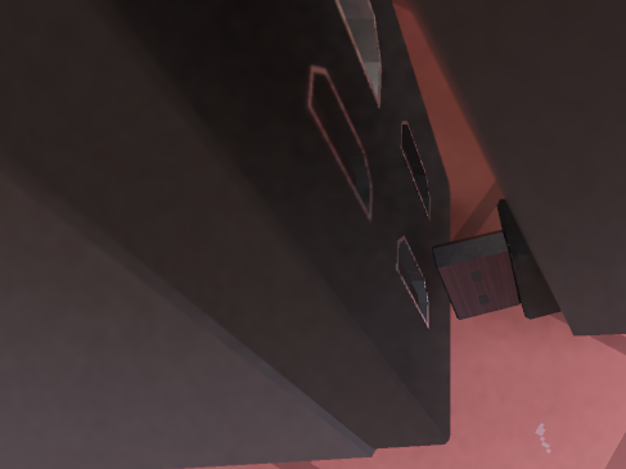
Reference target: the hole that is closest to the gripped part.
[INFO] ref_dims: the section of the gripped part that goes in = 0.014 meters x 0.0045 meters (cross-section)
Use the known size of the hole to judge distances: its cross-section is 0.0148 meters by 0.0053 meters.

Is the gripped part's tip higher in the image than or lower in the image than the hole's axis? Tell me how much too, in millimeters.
0 mm
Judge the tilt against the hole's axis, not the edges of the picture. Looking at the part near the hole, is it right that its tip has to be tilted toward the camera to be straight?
No
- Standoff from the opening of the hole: 3 mm
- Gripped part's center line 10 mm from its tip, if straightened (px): (521, 278)
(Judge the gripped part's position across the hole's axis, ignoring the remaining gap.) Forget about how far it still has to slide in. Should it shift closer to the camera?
Yes
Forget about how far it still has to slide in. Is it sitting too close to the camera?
No
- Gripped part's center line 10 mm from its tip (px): (519, 263)
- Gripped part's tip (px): (443, 281)
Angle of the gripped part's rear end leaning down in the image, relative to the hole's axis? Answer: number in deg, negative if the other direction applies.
-11.5
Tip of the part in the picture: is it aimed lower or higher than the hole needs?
lower
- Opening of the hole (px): (414, 279)
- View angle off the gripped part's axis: 86.5°
